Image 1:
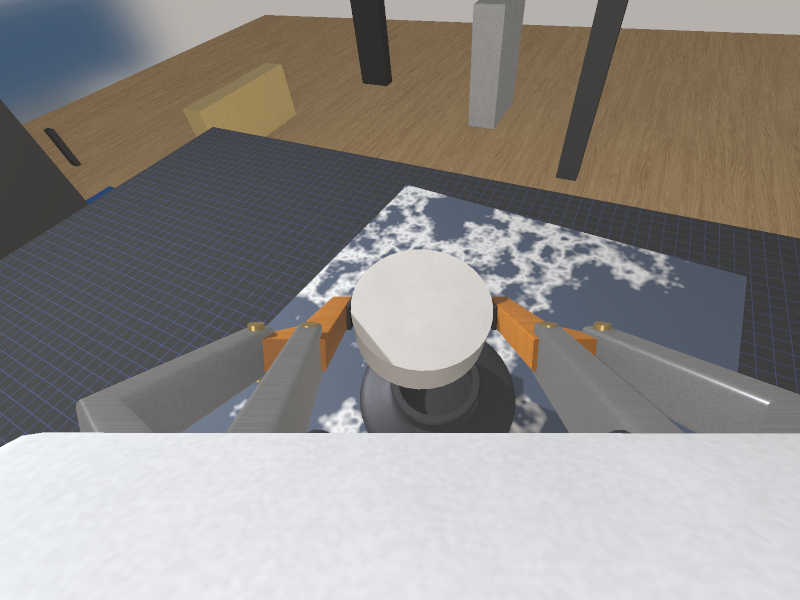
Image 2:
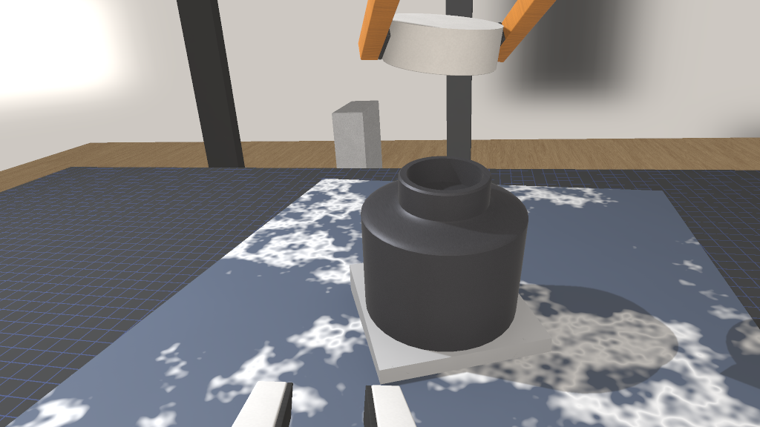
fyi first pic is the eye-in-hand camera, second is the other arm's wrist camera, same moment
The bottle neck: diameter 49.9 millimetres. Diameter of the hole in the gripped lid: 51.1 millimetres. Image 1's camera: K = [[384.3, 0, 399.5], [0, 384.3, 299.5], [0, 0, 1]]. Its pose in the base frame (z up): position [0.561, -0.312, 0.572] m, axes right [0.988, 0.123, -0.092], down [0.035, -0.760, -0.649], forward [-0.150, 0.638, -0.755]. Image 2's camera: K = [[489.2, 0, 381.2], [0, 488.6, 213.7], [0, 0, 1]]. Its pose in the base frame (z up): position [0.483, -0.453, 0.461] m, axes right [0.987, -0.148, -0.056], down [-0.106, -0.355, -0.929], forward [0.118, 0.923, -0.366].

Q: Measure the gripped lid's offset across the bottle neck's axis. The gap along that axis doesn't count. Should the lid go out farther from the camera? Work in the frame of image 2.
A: Yes
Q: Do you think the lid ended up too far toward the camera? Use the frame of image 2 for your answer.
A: Yes
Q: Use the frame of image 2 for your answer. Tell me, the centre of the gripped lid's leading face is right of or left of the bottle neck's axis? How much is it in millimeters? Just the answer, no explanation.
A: left, 4.8 mm
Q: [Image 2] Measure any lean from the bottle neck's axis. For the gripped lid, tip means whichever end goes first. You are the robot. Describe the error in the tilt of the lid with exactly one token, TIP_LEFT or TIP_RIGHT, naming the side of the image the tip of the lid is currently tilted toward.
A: TIP_LEFT
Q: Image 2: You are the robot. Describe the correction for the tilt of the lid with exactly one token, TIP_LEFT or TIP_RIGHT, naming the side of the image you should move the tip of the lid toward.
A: TIP_RIGHT
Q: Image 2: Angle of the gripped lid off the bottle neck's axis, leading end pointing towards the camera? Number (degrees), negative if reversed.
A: 2
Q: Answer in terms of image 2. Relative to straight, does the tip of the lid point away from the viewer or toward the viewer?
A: toward
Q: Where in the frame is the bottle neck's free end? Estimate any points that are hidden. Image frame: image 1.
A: (435, 378)
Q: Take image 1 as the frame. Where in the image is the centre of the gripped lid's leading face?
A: (419, 327)
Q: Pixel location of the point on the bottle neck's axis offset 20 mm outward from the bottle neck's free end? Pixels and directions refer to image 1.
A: (434, 363)
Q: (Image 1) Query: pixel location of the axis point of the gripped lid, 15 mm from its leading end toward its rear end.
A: (421, 309)
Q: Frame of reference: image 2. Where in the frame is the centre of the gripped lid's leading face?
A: (438, 62)
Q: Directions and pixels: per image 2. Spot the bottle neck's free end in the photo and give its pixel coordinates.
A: (444, 173)
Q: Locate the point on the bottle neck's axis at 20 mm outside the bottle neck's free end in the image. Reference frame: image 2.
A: (445, 137)
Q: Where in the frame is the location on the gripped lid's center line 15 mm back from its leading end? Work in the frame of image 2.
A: (442, 29)
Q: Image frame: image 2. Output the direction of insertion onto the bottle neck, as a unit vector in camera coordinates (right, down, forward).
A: [0.03, 0.87, 0.49]
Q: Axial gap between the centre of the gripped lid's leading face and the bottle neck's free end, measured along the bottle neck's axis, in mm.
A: 58.2 mm
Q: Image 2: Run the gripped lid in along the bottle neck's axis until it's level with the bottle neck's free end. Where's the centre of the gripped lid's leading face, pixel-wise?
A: (435, 174)
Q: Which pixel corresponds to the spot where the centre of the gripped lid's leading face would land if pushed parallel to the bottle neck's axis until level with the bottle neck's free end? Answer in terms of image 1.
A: (425, 378)
